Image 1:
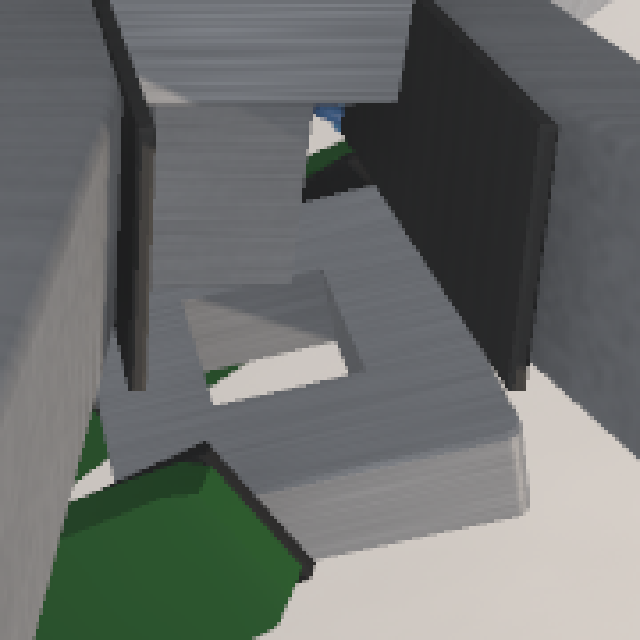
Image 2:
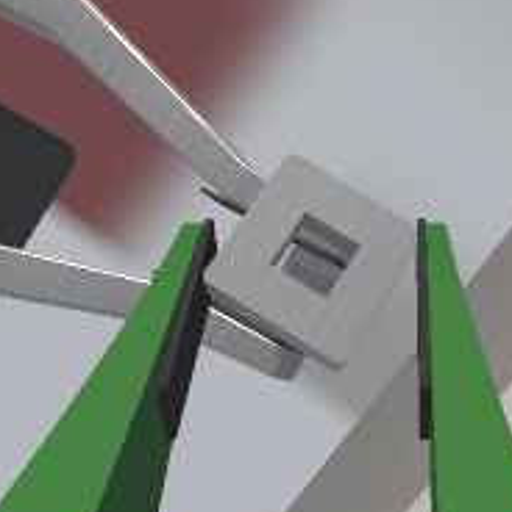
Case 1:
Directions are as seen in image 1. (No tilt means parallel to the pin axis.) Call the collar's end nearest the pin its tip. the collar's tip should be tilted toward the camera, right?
no
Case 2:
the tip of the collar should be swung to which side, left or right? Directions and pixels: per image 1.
right
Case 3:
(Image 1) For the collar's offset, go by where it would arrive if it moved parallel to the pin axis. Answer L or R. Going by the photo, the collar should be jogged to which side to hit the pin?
L
